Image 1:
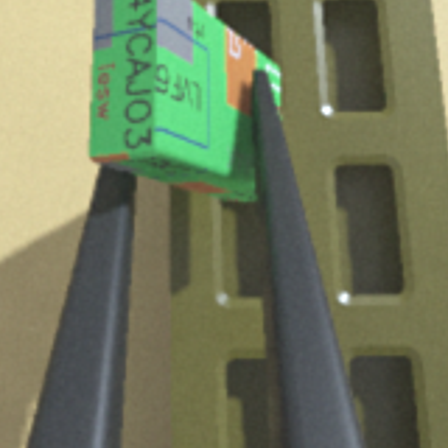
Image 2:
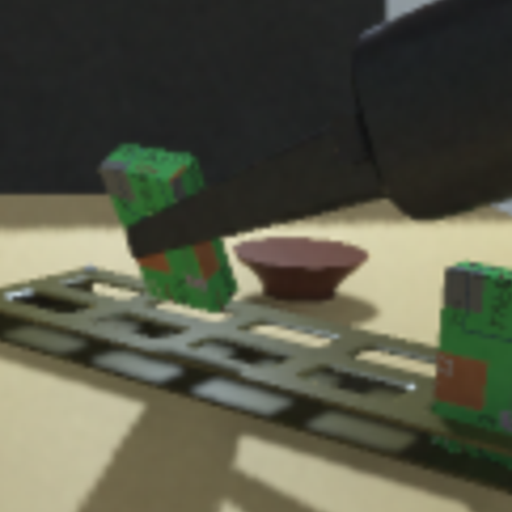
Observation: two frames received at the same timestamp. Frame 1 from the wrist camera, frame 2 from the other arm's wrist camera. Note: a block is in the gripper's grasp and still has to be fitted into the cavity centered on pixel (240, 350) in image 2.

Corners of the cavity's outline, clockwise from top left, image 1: (219, 166), (279, 165), (286, 297), (223, 298)
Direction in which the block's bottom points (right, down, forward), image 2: [0.23, 0.73, 0.64]
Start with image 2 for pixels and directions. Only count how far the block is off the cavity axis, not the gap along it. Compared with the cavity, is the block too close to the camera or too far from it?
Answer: Too far
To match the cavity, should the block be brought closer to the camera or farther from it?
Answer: Closer
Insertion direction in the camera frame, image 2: [-0.04, 0.95, 0.31]
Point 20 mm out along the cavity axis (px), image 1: (260, 219)
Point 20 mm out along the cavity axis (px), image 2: (242, 288)
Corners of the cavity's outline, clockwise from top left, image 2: (189, 346), (217, 336), (292, 355), (265, 366)
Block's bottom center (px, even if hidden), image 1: (253, 133)
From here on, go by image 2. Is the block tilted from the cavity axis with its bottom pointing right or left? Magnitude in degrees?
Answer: 17° right
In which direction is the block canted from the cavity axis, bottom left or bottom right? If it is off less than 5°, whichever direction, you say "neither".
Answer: Right
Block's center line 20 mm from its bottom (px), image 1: (211, 111)
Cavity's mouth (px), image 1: (252, 230)
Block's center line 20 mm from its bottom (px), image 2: (175, 243)
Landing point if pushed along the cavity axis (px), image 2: (193, 338)
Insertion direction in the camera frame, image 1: [0.00, 0.27, 0.96]
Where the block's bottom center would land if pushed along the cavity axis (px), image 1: (248, 148)
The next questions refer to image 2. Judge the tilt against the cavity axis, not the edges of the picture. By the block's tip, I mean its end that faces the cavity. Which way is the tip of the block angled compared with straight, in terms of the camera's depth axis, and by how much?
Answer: Away from the camera, 23°
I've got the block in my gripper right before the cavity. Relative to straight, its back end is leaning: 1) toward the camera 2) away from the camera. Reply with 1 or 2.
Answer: 1
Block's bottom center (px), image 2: (194, 294)
